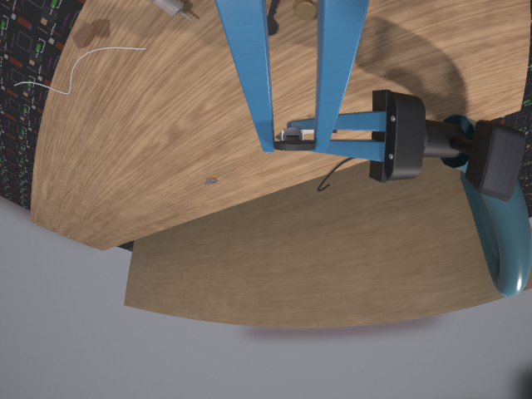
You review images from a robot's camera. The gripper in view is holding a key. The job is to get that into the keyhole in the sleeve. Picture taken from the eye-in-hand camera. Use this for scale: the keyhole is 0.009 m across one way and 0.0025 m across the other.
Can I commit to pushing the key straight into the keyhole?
Yes. It's lined up and straight, so guide it straight in.
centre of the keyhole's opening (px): (292, 137)
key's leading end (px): (292, 137)
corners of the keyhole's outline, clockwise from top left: (286, 135), (298, 135), (298, 138), (286, 138)
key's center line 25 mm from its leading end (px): (293, 141)
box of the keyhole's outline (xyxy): [286, 135, 298, 138]
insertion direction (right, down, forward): [0.08, -0.33, 0.94]
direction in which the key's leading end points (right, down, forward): [0.09, -0.33, 0.94]
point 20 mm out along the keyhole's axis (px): (293, 139)

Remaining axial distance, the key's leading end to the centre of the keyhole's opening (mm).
Hard to tell when looking along the axis: about 0 to 13 mm. A look from the side would settle it.
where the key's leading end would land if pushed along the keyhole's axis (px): (292, 137)
